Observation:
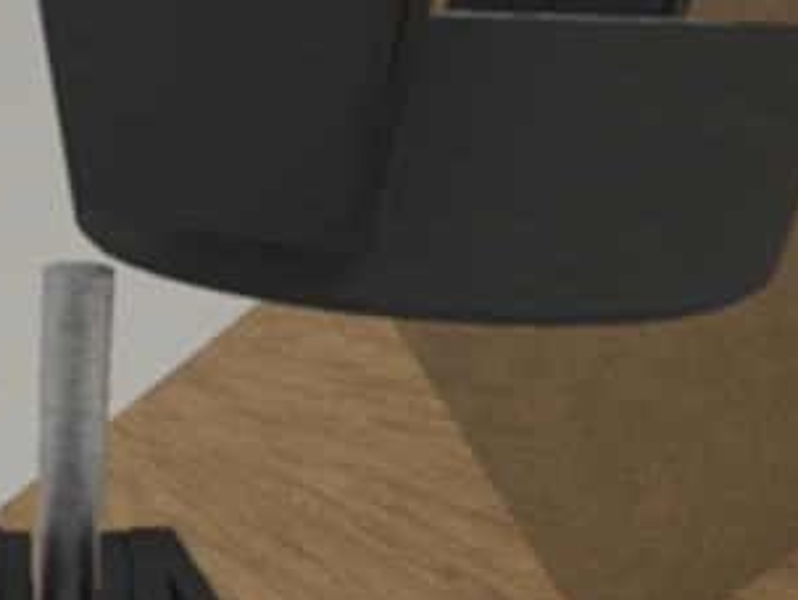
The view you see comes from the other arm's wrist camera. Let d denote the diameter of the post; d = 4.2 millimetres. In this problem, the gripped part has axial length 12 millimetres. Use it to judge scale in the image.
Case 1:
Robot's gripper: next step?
Shift the gripped part 18 mm to the left and 5 mm toward the viewer. Then slide it straight on.
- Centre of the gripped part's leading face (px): [395, 243]
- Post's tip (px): [78, 269]
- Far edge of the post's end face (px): [84, 261]
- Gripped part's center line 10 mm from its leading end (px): [432, 47]
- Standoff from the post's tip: 1 mm
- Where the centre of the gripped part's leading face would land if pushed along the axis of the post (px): [391, 268]
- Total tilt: 0.9°
